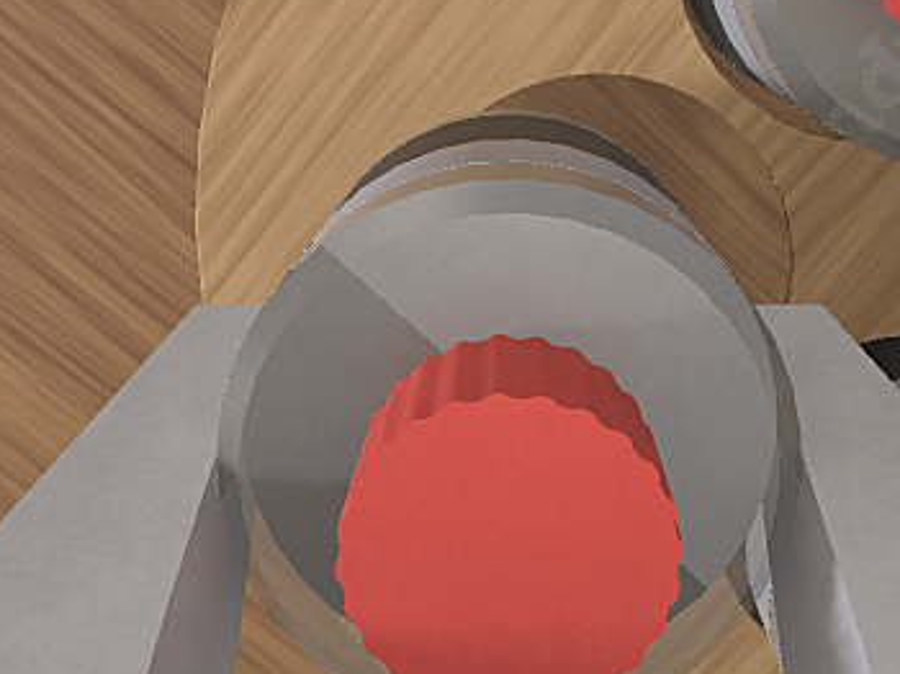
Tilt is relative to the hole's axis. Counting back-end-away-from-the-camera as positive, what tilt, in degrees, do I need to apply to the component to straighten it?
2 degrees
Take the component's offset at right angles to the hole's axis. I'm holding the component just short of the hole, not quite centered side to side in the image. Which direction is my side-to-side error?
Leftward.
